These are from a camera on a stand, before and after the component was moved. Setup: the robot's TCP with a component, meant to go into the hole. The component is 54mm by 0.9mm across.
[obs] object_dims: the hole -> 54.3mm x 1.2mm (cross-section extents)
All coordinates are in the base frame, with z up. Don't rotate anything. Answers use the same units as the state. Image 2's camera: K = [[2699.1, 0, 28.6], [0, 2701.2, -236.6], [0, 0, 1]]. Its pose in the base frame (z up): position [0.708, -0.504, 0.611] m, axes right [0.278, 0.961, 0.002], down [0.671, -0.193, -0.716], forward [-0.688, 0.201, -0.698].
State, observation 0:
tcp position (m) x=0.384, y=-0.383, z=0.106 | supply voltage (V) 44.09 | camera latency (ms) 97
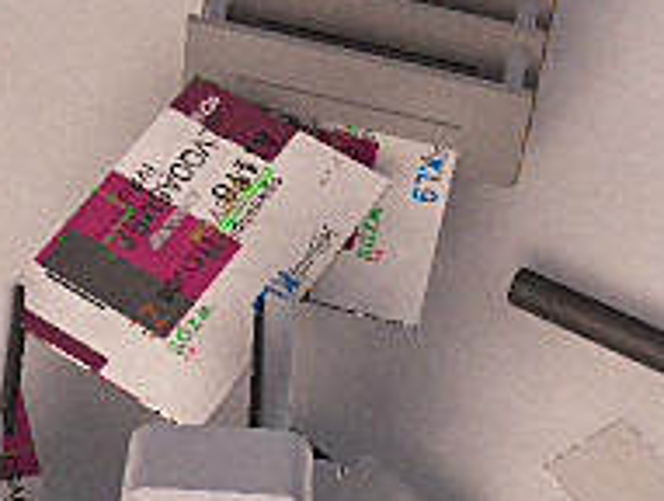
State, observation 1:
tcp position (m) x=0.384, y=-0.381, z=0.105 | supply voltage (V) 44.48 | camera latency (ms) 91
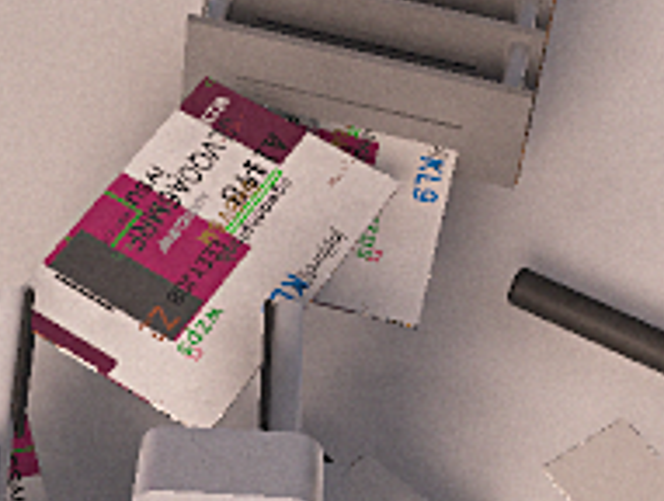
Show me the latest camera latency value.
91 ms
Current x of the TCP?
0.384 m
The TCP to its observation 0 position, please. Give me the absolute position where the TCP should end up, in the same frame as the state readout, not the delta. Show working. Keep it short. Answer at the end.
Now at x=0.384, y=-0.381, z=0.105
Move by x=0.000, y=-0.002, z=0.001
x: 0.384 + 0.000 = 0.384
y: -0.381 - 0.002 = -0.383
z: 0.105 + 0.001 = 0.106
Final answer: x=0.384, y=-0.383, z=0.106
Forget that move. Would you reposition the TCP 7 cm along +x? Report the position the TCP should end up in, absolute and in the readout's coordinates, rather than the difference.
x=0.454, y=-0.381, z=0.105
